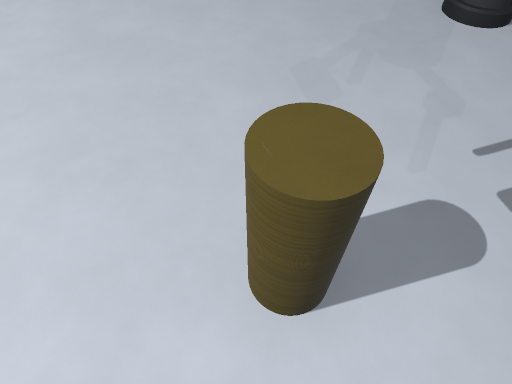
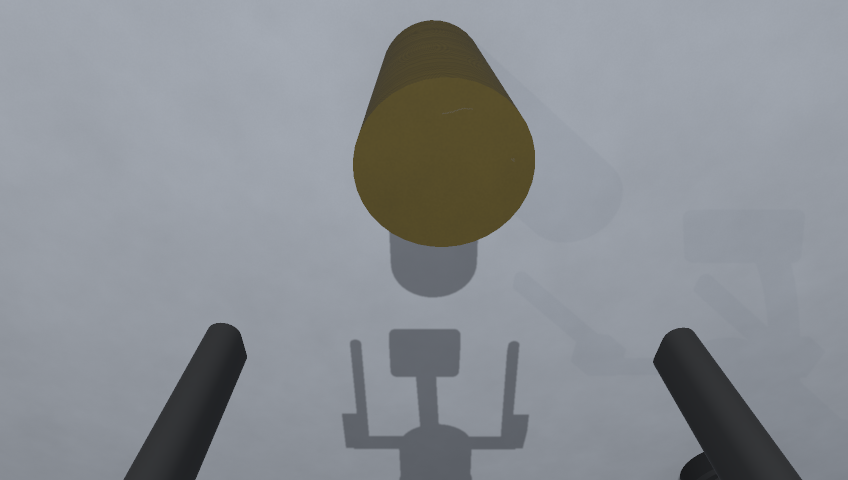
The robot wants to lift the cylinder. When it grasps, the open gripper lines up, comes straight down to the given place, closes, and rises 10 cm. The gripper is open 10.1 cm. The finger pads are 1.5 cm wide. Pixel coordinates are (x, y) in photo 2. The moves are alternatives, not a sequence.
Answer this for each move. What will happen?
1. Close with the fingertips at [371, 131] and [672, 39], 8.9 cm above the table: A finger hits the cylinder on the way in.
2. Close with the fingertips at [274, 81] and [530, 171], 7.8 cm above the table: It's held firmly, and lifts cleanly.
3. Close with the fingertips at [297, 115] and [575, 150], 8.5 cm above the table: It's held firmly, and lifts cleanly.
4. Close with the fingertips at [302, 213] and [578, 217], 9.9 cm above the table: It slips out as the fingers close.
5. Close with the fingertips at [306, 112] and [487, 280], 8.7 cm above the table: It slips out as the fingers close.
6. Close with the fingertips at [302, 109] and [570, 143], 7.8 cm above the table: It's held firmly, and lifts cleanly.
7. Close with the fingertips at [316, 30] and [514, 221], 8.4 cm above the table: It's held firmly, and lifts cleanly.
